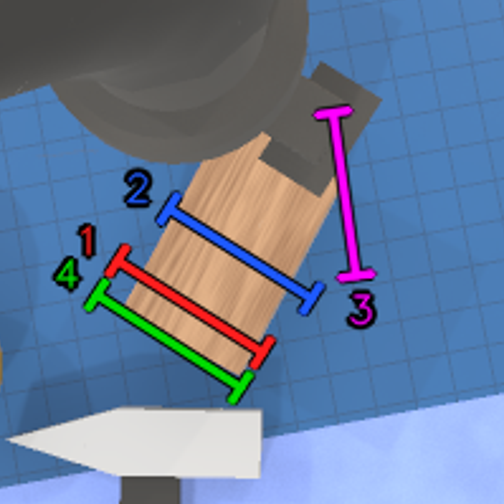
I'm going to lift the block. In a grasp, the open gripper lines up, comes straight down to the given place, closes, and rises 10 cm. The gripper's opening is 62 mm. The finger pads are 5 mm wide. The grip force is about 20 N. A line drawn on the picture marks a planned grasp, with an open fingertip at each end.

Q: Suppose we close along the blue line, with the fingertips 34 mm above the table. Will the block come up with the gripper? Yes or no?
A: Yes
